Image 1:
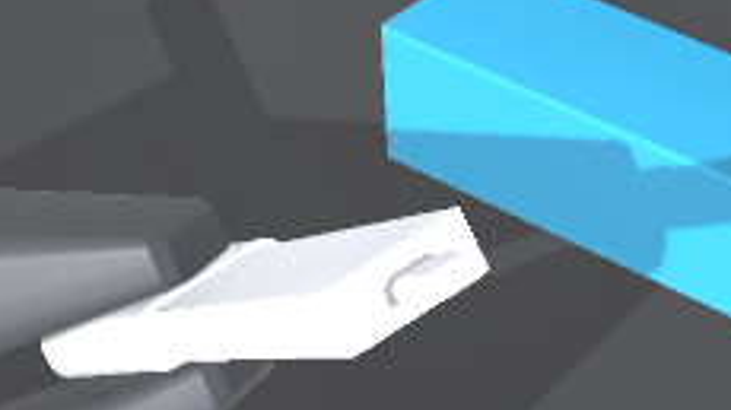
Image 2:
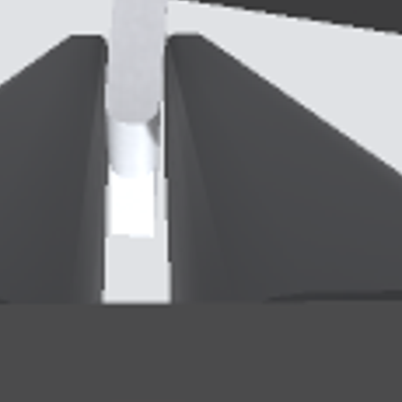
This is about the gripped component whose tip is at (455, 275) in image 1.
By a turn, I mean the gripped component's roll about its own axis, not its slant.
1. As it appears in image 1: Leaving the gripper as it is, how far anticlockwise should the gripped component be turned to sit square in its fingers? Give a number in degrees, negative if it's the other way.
-4.8
